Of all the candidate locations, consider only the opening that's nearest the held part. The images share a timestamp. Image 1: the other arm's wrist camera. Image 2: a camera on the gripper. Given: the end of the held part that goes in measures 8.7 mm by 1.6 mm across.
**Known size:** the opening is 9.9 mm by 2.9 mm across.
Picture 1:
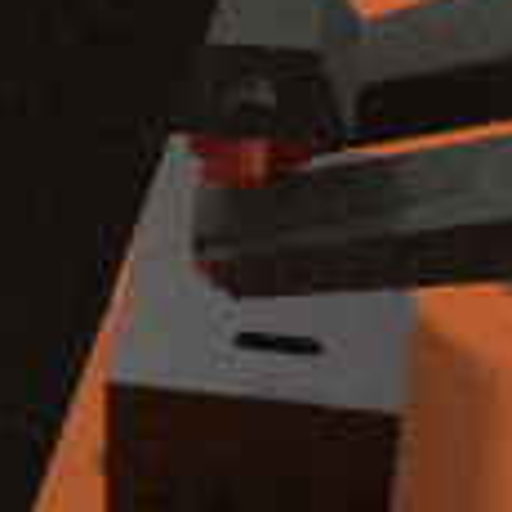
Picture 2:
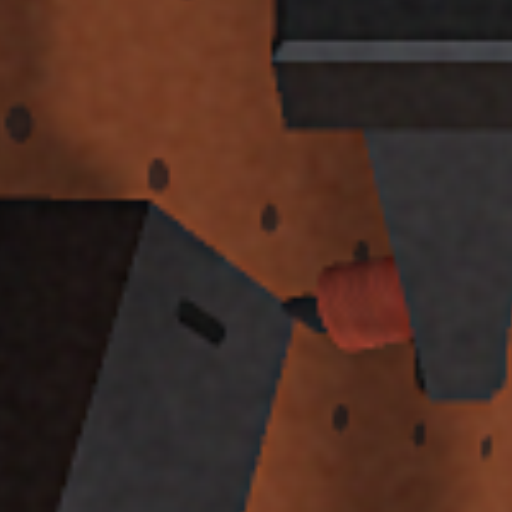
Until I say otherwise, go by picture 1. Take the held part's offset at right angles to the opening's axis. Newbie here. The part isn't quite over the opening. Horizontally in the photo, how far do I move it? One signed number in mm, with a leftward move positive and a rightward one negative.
-3.6 mm
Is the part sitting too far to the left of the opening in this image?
Yes
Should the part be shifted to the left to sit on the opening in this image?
No
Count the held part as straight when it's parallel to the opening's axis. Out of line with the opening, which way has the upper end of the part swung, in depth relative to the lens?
Toward the lens
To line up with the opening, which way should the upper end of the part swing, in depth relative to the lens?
Away from the lens
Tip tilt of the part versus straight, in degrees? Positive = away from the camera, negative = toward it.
+13°
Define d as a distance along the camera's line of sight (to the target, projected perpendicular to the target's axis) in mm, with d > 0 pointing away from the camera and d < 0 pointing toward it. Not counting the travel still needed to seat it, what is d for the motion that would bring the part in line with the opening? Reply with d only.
2.6
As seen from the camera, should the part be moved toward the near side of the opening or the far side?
far
